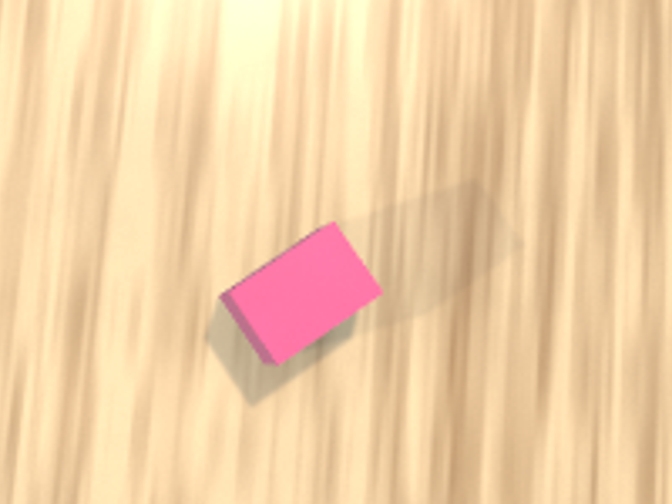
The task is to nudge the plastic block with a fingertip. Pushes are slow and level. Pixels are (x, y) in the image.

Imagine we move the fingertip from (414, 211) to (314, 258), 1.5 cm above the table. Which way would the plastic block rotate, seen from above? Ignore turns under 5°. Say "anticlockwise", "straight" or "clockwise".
anticlockwise

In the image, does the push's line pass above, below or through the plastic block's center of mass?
Above it

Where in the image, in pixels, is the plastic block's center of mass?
(298, 294)

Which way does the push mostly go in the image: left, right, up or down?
left
